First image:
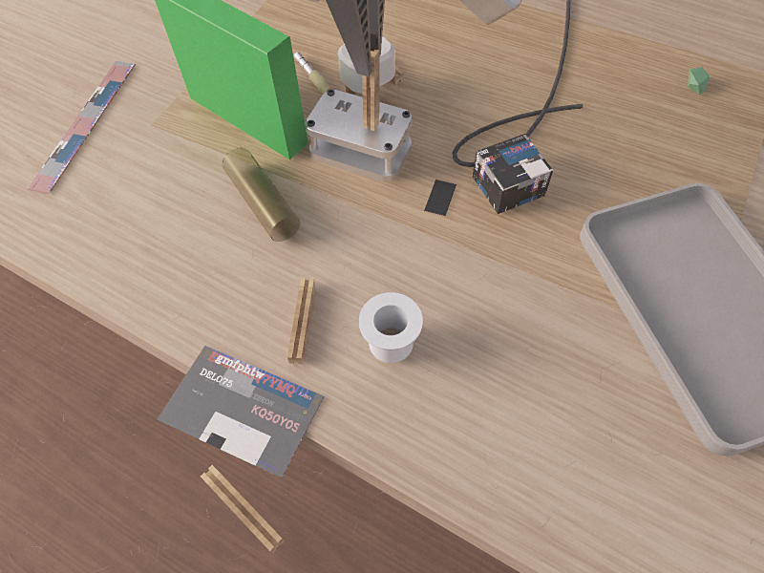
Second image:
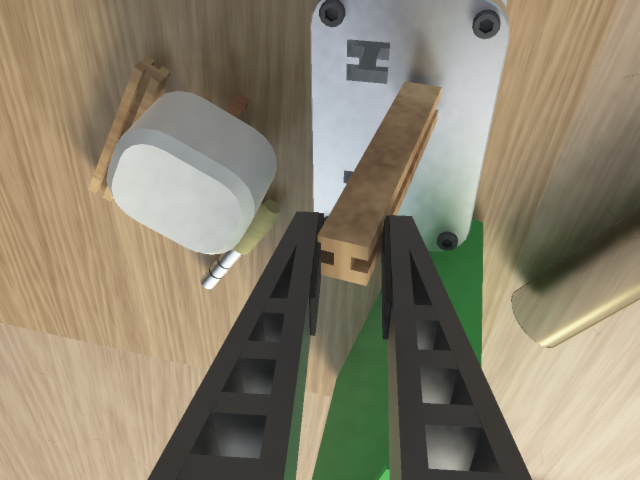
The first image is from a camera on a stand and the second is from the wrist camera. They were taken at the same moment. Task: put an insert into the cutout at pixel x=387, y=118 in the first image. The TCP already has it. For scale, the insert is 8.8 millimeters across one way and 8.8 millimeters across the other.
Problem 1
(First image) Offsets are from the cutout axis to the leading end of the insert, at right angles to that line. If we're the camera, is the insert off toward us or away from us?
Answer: toward us

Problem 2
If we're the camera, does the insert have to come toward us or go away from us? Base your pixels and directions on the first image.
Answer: away from us

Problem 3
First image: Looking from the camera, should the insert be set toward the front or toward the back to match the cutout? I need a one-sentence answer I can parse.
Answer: It should be set toward the back.

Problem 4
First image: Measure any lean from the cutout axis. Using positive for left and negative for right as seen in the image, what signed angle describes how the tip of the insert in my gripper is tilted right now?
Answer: 2°

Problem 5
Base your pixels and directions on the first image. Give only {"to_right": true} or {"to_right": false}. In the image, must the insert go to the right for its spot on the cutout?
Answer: {"to_right": true}

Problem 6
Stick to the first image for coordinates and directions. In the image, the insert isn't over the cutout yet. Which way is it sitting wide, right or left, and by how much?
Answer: Left, 12 mm

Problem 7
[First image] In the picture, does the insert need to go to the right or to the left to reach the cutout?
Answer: It needs to go to the right.

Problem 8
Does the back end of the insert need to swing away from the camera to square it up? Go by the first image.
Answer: No

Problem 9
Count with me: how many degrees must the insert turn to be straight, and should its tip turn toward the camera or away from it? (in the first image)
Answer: 8 degrees, away from the camera.

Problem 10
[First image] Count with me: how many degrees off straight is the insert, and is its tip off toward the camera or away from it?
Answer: 8 degrees, toward the camera.
